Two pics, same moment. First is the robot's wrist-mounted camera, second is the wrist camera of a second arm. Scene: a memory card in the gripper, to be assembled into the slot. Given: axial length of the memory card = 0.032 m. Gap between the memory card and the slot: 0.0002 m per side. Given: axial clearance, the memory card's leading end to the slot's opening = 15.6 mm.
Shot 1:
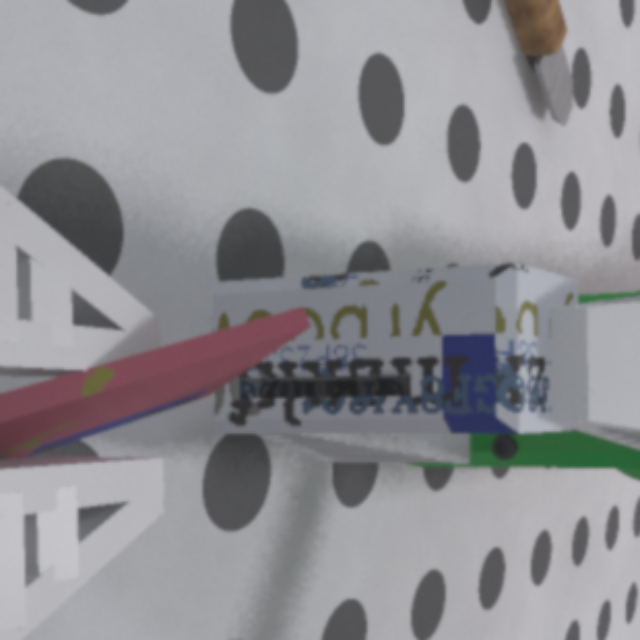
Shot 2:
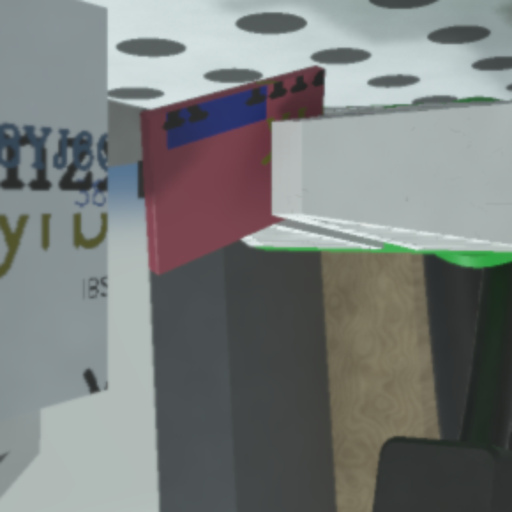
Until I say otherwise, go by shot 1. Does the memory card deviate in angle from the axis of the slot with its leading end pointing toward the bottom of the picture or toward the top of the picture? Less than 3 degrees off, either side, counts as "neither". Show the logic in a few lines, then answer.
Leading end at [253, 354]
20 mm back along its center line: [55, 416]
If it were straight, that would be at [87, 342]
The difference has a component of 76.3 px toward the bottom of the picture
At about 11.53 px/mm, that's 76.3 / 11.53 = 6.6 mm
Its rear end leans asin(6.6 / 20) = 19° that way, so its leading end points toward the top of the picture
=> up
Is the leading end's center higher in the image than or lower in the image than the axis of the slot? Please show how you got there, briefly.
Leading end at [253, 354], slot at [319, 386]
Gap along the axis ≈ 15.6 mm
Pushed straight in, it lands at [346, 360]
Its miss has a component of 27.2 px toward the top of the picture
Scale that way ≈ 8.44 px/mm
Offset = 27.2 / 8.44 = 3.2 mm
=> higher
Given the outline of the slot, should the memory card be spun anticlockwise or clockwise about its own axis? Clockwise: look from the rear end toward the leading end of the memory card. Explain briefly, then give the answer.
Across its leading end, its midline runs from [248, 345] to [257, 363]
Matched to the slot, that would run from [250, 344] to [256, 364]
So it's rolled about 19° anticlockwise
=> clockwise
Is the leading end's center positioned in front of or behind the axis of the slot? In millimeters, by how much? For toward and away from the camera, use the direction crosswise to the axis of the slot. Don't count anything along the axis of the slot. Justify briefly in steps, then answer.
Shot 1: leading end at [253, 354], slot at [319, 386]
Shot 2: leading end at [148, 197], slot at [79, 164]
Let g be the gap along the axis, d the offset away from shot 1's camera, and s the offset downward in shot 1
s ≈ -3.2 mm
In shot 1 it looks 6.5 mm out along the axis: 0.61 g + 0.79 d + 0.02 s = 6.5
In shot 2 it looks 4.0 mm across the axis (down is positive): -0.99 d - 0.12 s = 4.0
Solving: g = 15.5 mm, d = -3.7 mm
=> 3.7 mm in front
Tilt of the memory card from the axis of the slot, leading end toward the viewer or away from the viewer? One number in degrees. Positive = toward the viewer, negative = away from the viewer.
18
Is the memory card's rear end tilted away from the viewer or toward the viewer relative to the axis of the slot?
away
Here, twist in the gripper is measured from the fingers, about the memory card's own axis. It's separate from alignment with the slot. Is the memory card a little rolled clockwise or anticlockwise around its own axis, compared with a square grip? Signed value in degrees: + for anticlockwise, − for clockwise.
16
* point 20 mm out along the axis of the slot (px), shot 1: [191, 383]
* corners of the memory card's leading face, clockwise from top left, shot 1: [201, 378], [303, 306], [313, 326], [210, 395]
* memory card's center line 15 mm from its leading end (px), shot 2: [236, 166]
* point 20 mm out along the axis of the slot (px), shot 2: [187, 169]
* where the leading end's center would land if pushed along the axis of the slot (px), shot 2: [59, 197]
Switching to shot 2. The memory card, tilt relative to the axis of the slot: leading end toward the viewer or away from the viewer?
away
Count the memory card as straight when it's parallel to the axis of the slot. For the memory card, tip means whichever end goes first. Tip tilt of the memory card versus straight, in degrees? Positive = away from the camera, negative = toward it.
+19°
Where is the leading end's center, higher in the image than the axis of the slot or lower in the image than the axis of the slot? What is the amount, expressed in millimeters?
3.9 mm lower
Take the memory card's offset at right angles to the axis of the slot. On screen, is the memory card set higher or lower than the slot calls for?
lower
